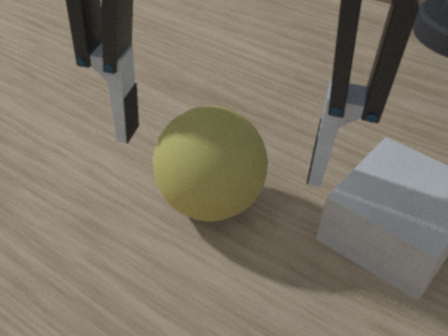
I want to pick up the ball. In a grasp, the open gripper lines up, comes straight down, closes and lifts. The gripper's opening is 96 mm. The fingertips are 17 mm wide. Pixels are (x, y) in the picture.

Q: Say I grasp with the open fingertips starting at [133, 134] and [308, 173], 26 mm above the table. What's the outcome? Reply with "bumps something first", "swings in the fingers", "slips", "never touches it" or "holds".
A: holds
